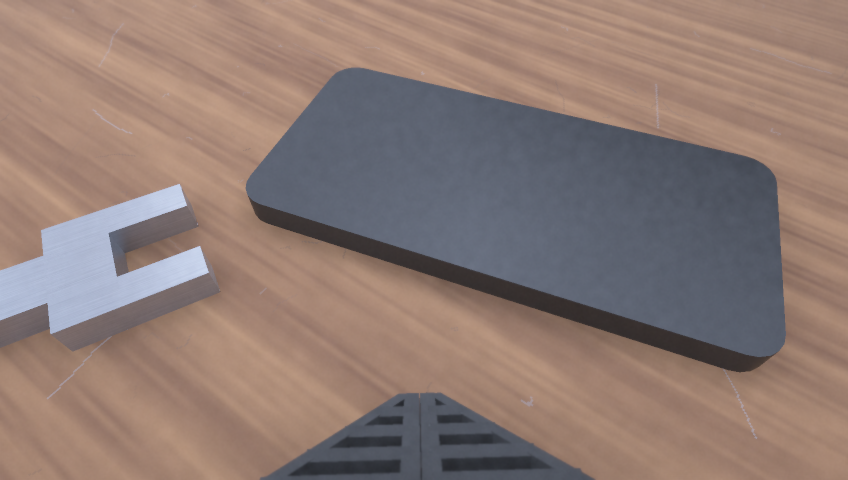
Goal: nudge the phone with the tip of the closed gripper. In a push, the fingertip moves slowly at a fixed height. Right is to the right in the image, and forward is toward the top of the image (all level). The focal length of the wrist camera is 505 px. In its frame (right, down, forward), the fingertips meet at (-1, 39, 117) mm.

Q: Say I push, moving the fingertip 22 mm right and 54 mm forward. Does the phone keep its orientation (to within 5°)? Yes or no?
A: Yes

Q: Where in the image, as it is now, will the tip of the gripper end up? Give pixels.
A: (495, 227)

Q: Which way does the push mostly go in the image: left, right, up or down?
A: up

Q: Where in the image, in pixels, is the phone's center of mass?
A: (509, 189)

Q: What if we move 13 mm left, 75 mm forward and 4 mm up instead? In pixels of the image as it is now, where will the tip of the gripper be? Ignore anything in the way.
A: (378, 167)

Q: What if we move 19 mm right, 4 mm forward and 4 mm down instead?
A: (498, 398)
